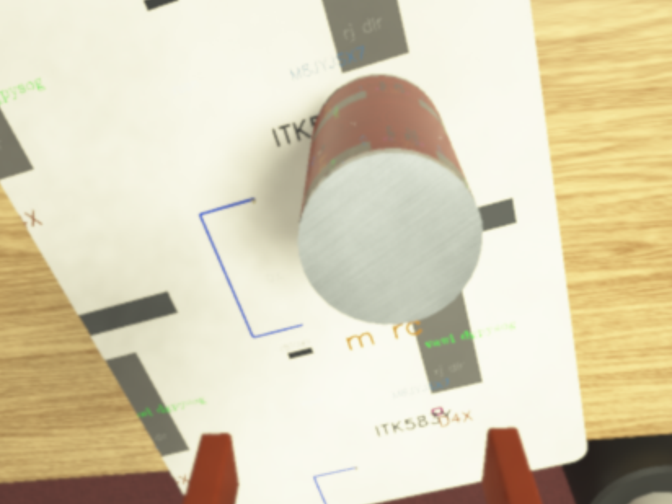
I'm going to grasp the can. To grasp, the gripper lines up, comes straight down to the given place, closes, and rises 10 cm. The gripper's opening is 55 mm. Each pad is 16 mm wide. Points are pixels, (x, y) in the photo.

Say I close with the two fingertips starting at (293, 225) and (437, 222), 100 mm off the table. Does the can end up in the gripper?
No
